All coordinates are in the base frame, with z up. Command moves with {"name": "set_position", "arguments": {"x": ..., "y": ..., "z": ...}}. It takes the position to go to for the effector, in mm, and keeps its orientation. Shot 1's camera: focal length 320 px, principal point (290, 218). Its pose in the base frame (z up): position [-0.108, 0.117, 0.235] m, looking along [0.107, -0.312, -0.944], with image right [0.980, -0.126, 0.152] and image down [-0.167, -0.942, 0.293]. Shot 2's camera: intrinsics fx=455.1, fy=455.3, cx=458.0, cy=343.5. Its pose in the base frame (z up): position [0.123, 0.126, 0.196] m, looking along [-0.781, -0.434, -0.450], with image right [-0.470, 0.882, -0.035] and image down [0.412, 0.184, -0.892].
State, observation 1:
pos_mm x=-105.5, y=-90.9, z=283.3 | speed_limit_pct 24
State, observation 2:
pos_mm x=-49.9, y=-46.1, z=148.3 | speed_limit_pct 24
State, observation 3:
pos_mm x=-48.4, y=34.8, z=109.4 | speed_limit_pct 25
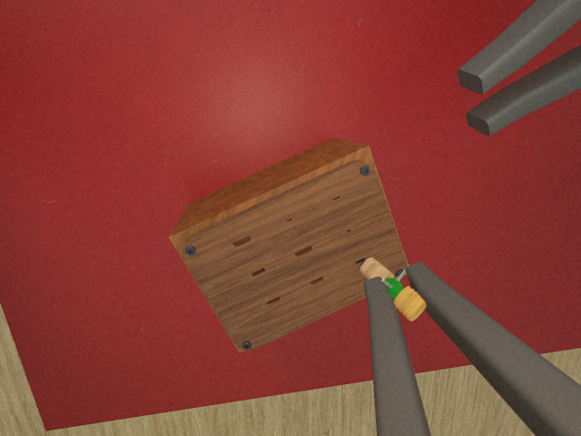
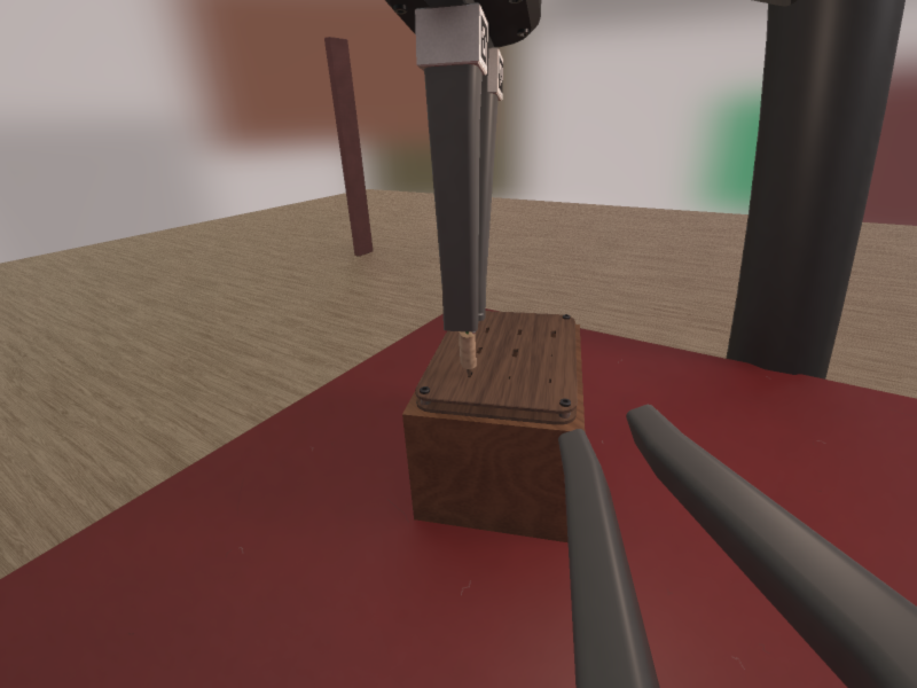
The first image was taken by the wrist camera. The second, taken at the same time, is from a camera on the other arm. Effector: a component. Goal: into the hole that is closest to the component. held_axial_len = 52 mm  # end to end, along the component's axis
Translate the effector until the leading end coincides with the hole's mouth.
{"name": "set_position", "arguments": {"x": -49.8, "y": 35.0, "z": 108.1}}
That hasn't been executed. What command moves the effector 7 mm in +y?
{"name": "set_position", "arguments": {"x": -48.4, "y": 41.8, "z": 109.4}}
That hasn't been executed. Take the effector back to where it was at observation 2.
{"name": "set_position", "arguments": {"x": -49.9, "y": -46.1, "z": 148.3}}
